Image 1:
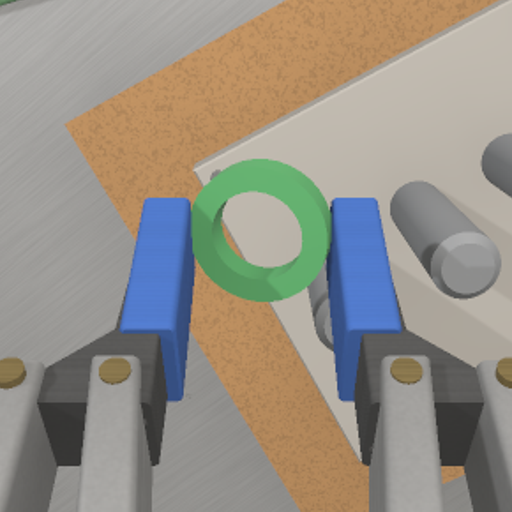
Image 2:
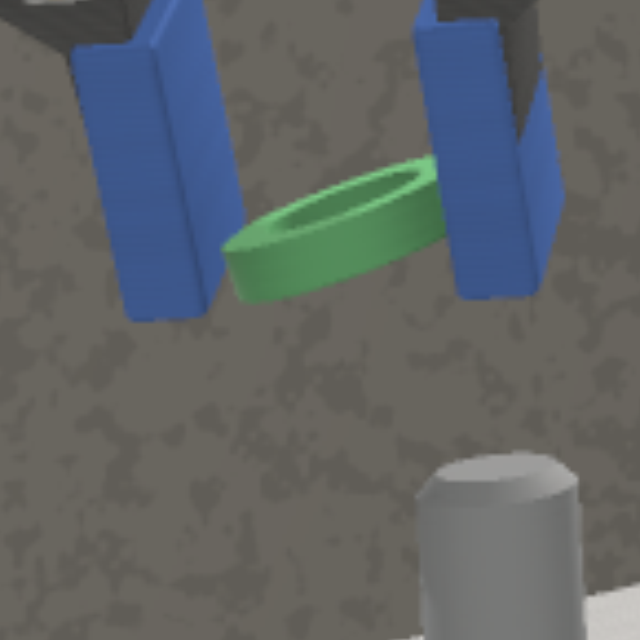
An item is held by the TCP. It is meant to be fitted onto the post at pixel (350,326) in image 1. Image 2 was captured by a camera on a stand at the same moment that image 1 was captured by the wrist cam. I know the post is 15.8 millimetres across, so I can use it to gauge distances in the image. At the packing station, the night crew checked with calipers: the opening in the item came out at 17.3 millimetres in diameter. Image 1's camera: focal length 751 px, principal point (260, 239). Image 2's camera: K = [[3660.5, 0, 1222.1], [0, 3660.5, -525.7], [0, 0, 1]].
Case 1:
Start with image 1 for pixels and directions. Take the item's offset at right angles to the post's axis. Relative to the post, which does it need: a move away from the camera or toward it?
away
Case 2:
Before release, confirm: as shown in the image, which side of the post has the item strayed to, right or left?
Left
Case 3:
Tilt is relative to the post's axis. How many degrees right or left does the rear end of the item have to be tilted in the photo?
16° right.
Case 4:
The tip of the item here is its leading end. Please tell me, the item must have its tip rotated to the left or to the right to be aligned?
To the left.
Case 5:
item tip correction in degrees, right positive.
-16
